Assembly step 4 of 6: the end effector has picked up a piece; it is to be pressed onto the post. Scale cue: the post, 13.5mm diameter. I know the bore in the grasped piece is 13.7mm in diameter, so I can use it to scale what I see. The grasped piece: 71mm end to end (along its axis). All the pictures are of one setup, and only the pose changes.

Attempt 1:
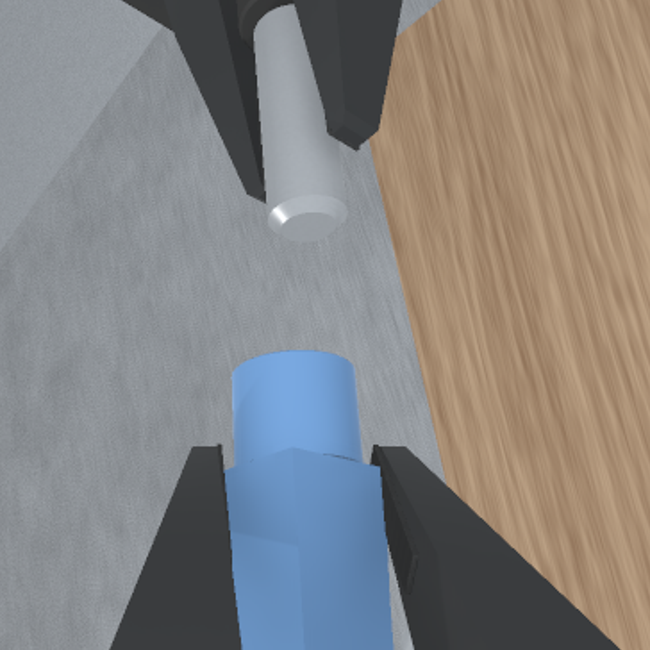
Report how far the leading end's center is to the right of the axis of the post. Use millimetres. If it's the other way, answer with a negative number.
-4.7

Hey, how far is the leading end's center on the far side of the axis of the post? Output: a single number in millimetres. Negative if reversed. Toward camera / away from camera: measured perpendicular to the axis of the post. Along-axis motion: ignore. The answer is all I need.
0.0
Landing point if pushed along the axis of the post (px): [280, 231]

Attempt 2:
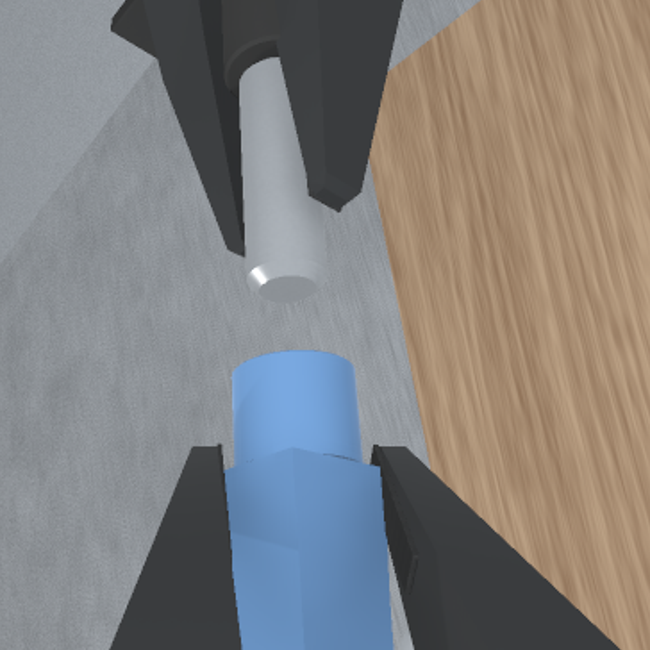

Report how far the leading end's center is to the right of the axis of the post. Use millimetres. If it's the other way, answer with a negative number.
0.0

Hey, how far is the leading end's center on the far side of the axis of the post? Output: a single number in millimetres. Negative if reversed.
0.0
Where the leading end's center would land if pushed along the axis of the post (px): [287, 289]

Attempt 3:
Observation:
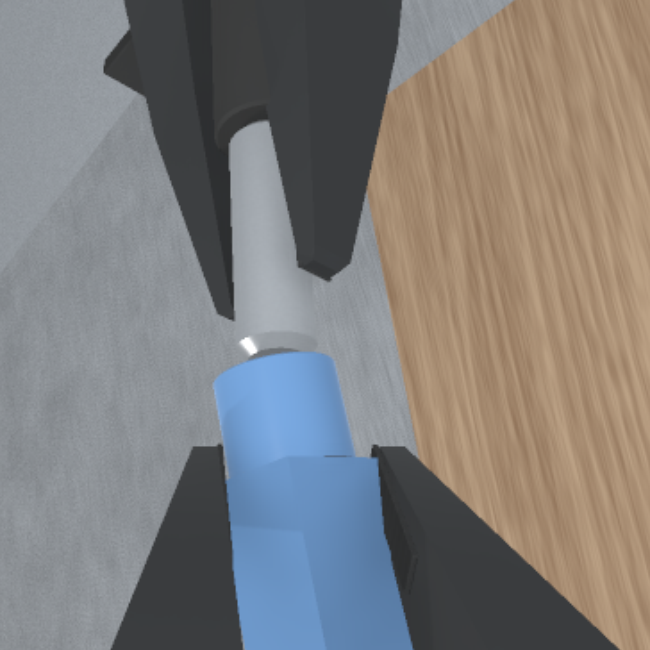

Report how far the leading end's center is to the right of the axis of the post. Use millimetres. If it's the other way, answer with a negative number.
-0.7

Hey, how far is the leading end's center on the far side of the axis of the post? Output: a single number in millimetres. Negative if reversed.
-4.4
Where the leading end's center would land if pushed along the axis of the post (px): [272, 348]
